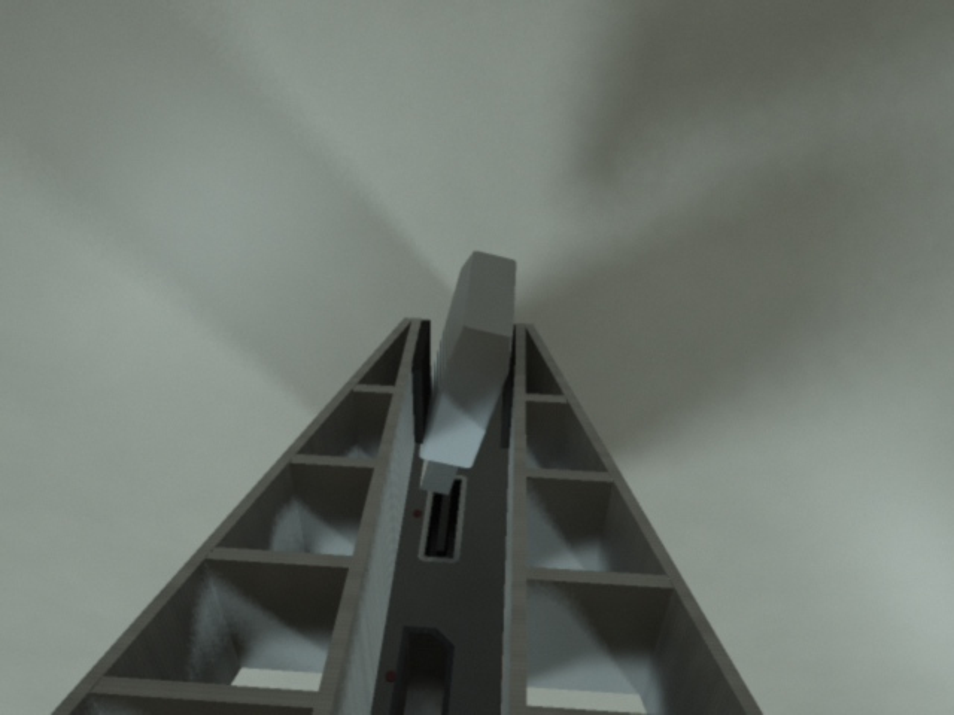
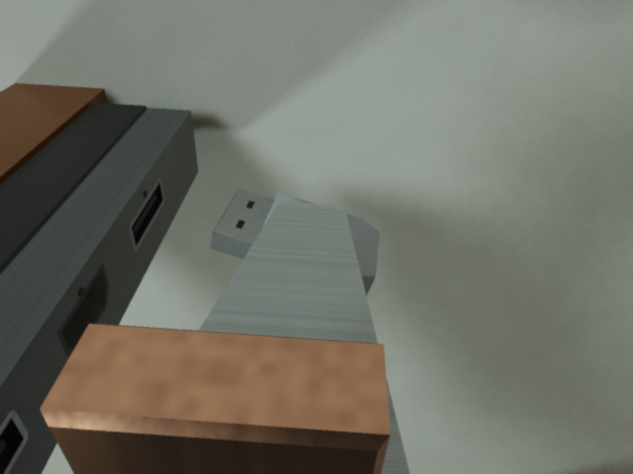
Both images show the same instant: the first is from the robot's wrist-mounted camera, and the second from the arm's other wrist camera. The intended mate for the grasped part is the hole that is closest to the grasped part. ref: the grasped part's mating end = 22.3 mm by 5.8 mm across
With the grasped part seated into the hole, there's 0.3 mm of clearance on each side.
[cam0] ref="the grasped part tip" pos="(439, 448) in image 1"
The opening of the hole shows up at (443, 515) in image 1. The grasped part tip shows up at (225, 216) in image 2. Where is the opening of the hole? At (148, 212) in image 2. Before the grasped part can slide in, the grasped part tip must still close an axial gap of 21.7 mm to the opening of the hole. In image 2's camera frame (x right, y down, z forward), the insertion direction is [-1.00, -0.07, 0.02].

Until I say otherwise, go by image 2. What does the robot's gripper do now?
Swing the grasped part's rear end 13.8° toward the top of the picture and 2.2° nearer to the camera, pivoting on its tip. Move the grasped part 1 mm further from the camera. Then guide it straight in.
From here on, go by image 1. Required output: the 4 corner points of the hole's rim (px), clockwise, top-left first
(435, 477), (462, 479), (453, 558), (423, 556)
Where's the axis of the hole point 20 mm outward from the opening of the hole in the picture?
(443, 452)
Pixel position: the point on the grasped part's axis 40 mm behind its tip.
(487, 304)
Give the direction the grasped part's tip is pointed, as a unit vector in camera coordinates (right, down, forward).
[-0.24, 0.70, 0.68]
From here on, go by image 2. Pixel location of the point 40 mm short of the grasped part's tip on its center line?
(363, 259)
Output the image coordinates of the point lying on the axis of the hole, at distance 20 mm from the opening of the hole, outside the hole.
(219, 217)
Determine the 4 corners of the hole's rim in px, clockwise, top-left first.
(159, 181), (163, 200), (135, 246), (131, 227)
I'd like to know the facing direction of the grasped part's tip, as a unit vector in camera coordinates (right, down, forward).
[-0.95, -0.30, -0.03]
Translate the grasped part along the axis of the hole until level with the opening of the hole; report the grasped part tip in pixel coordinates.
(147, 211)
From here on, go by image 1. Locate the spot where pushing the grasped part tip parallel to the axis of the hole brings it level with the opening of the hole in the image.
(440, 517)
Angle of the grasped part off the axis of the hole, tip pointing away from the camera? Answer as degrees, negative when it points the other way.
7.6
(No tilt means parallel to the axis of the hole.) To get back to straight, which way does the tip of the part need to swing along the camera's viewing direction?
Toward the camera
